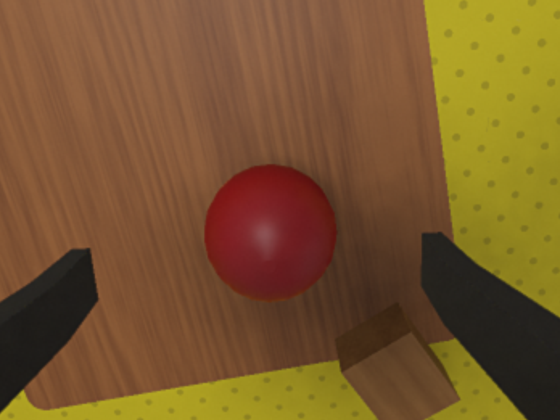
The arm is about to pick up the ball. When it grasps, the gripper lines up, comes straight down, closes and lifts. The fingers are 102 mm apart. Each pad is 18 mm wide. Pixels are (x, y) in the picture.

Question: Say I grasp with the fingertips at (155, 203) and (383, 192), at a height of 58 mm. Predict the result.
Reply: It slips out of the fingers as they lift.
